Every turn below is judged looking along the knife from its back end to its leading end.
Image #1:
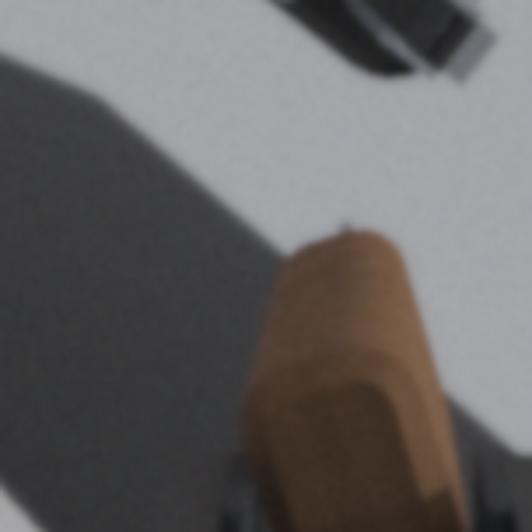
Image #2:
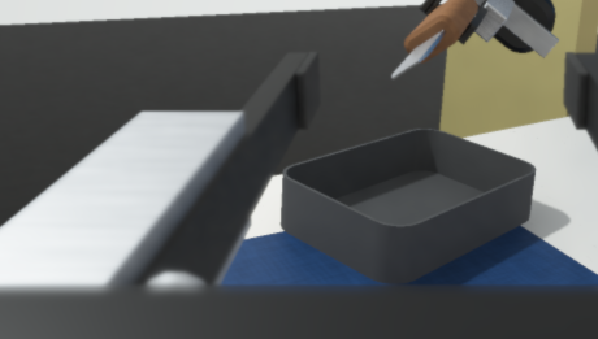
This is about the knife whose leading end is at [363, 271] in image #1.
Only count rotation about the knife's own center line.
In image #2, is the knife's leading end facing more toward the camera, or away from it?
toward
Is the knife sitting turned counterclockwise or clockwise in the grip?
counterclockwise
